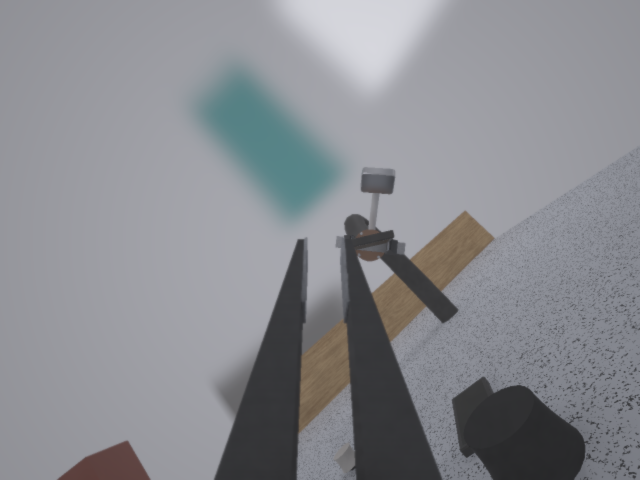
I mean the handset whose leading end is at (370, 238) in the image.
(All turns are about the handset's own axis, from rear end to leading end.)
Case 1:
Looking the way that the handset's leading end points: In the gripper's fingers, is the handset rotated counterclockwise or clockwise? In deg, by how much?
Clockwise, 19°
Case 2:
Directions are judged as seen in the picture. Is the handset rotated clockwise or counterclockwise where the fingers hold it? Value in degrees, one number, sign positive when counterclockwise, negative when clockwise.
19
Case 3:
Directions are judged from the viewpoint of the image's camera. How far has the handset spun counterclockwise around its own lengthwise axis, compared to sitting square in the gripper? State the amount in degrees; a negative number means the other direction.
19
